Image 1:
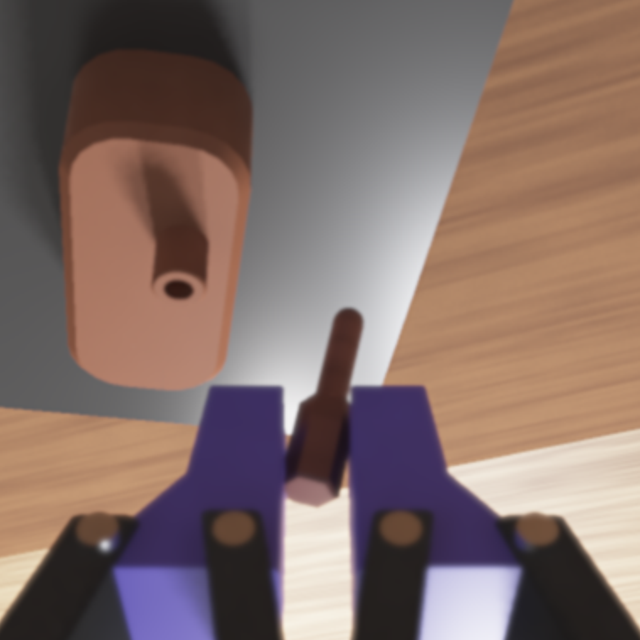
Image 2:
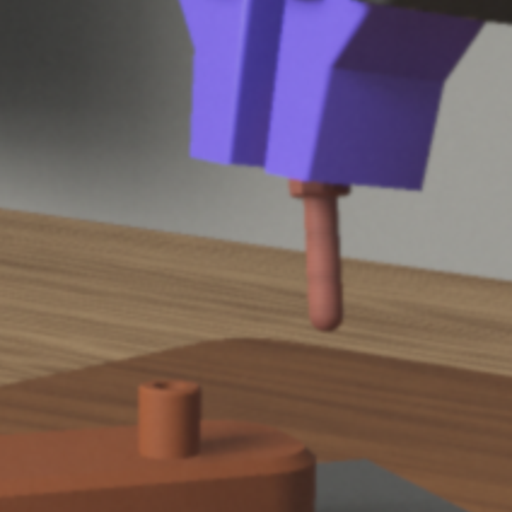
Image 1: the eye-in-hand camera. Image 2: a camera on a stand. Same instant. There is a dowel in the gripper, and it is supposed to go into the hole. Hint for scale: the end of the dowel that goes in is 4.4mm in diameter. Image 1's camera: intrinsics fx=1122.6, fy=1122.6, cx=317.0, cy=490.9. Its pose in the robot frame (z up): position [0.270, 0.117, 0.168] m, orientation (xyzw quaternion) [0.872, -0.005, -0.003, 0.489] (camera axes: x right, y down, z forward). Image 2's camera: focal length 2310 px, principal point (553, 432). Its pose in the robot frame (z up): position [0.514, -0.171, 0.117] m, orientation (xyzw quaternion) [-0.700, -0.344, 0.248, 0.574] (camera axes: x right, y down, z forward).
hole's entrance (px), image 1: (178, 289)
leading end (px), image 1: (351, 311)
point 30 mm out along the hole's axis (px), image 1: (164, 455)
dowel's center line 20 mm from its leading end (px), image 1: (324, 423)
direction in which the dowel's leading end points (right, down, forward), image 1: [0.19, -0.82, 0.54]
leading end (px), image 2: (327, 331)
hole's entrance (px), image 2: (170, 385)
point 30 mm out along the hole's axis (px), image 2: (172, 164)
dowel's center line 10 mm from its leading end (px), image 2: (323, 253)
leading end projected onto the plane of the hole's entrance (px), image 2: (325, 416)
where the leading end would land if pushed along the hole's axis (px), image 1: (350, 253)
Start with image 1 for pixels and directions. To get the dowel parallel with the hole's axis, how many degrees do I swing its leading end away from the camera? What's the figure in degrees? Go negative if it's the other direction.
-1
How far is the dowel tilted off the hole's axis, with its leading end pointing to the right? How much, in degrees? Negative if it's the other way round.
11
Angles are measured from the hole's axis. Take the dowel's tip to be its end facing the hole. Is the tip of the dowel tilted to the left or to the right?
The tip is tilted to the right.
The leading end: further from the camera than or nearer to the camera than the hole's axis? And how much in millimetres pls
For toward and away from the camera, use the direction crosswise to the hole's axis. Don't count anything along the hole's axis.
9.6 mm nearer
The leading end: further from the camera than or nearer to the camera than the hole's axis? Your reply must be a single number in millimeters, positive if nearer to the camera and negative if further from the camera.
9.6
